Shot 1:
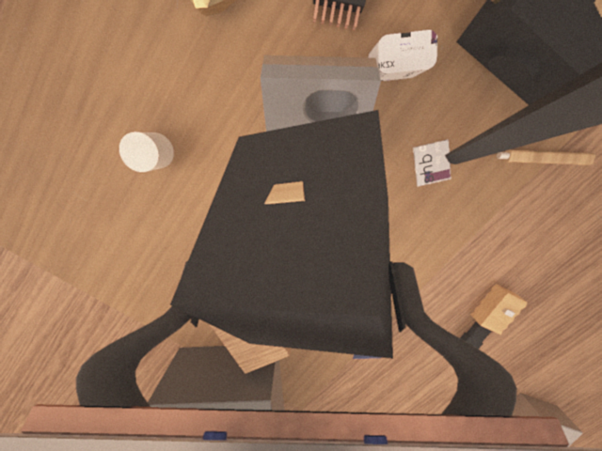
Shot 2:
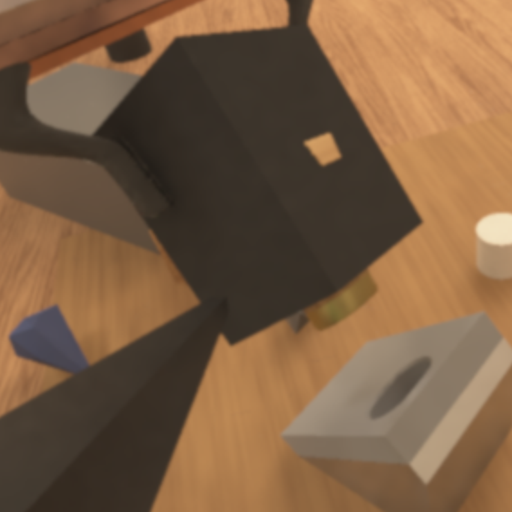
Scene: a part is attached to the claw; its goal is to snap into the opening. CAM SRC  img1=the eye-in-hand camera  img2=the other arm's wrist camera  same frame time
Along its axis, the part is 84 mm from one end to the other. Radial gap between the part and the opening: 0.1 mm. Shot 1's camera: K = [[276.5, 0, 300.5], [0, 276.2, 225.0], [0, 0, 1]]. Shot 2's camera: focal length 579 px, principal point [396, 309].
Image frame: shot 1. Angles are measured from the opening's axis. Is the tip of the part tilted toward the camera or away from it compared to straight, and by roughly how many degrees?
Away from the camera, 1.8°

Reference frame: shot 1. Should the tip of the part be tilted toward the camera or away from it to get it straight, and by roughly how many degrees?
Toward the camera, 1.8°
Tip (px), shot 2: [348, 309]
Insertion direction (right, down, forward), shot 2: [0.60, 0.76, 0.24]
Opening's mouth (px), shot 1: [331, 108]
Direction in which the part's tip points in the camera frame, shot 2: [0.52, 0.84, 0.18]

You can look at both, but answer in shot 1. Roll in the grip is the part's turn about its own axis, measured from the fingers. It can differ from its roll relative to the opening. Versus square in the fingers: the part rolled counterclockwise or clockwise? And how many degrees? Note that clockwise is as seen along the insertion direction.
19.4° counterclockwise

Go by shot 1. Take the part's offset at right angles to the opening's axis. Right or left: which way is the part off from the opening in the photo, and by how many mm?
Left, 6.0 mm

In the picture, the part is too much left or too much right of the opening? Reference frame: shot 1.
Too much left

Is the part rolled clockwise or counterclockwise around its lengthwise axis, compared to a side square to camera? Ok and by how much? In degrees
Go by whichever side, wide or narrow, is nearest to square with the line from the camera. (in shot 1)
21.8° counterclockwise

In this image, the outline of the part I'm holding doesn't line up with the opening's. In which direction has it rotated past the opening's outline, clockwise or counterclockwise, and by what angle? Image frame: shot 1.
Counterclockwise, 19.5°.

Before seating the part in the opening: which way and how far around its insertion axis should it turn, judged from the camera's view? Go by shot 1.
clockwise 19.5°
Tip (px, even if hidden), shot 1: [321, 153]
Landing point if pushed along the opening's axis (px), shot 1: [320, 113]
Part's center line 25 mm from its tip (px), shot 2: [308, 245]

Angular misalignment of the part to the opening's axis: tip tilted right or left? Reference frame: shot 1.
Right

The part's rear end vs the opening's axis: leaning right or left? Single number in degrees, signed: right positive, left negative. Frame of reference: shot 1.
-7.1
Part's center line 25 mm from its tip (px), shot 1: [315, 192]

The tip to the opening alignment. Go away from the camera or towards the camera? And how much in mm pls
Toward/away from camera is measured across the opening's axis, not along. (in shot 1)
2.4 mm towards

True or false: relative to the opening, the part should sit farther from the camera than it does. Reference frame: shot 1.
False
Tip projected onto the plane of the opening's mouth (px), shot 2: [403, 376]

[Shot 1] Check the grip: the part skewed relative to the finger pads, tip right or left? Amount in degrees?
7.3° right
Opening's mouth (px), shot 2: [398, 386]
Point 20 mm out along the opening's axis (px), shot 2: [361, 342]
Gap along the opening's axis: 30.1 mm

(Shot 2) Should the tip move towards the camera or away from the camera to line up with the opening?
Towards

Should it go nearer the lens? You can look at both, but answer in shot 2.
Yes

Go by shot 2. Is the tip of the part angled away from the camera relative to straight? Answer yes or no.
no

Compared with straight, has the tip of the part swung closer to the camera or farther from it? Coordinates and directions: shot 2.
closer
